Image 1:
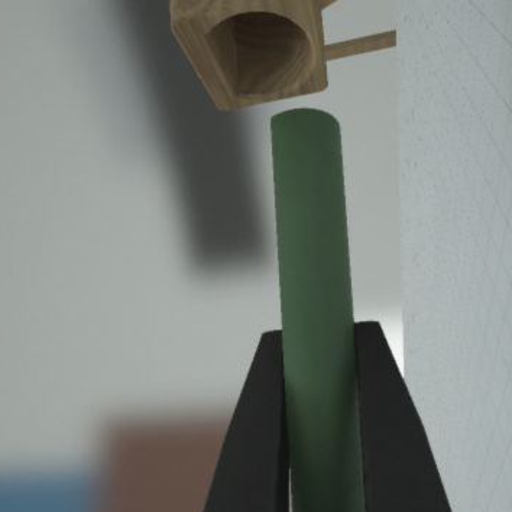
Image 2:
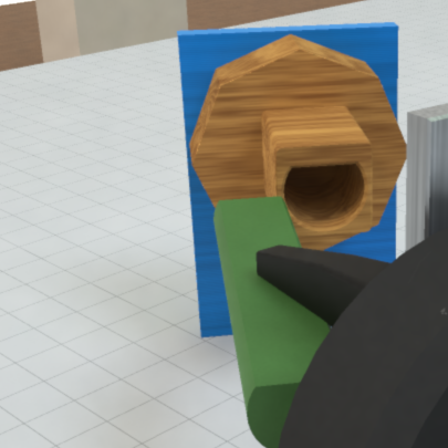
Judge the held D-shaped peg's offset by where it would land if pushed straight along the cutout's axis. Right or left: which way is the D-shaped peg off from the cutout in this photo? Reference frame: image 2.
It's off to the left.
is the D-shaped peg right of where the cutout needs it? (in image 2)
no
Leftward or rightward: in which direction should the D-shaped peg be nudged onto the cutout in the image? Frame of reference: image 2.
Rightward
